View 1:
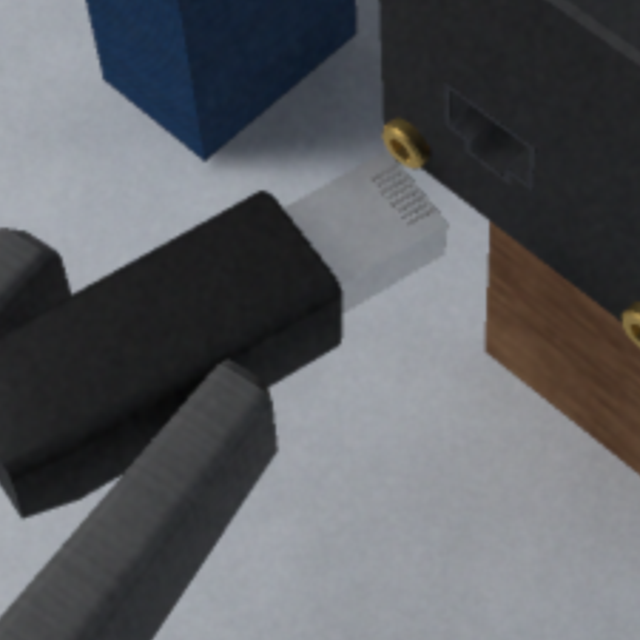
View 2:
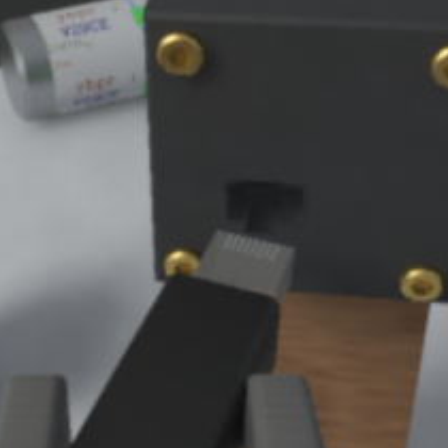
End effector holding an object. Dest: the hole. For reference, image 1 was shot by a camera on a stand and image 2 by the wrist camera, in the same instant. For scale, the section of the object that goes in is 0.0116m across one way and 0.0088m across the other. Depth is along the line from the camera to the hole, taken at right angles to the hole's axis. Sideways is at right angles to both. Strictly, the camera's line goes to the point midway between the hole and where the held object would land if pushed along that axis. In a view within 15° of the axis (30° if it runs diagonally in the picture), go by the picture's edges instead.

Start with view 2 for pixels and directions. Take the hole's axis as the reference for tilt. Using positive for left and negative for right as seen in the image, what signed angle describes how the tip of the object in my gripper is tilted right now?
-12°

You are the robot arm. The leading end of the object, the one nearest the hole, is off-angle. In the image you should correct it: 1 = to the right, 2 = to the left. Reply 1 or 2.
2

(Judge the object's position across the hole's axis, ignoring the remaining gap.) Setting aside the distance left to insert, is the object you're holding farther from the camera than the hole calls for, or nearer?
Farther

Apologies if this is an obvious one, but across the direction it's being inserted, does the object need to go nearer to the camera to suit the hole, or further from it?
nearer

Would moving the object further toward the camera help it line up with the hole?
Yes
